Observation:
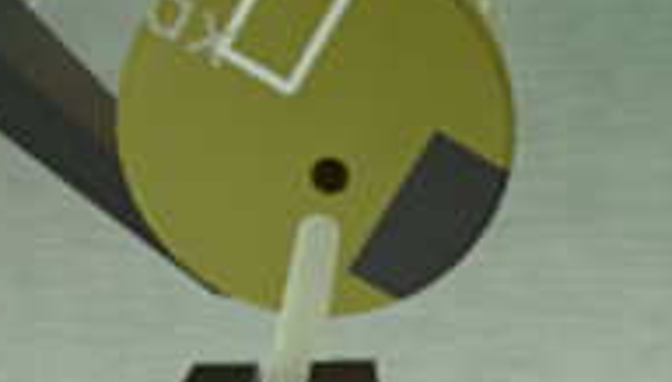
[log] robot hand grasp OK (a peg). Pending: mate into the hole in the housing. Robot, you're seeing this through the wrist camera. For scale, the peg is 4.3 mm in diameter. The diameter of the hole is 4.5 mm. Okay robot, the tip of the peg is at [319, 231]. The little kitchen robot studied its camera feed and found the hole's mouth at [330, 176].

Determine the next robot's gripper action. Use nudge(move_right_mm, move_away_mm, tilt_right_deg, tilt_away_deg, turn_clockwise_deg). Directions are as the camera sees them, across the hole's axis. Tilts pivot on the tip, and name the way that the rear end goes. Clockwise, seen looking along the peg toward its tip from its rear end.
nudge(0.1, 0.0, 0, 0, 0)
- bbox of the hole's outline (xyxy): [311, 158, 349, 194]
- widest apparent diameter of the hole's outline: 38 px
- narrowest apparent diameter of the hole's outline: 36 px
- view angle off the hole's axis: 19°
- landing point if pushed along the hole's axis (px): [329, 176]
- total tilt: 0°
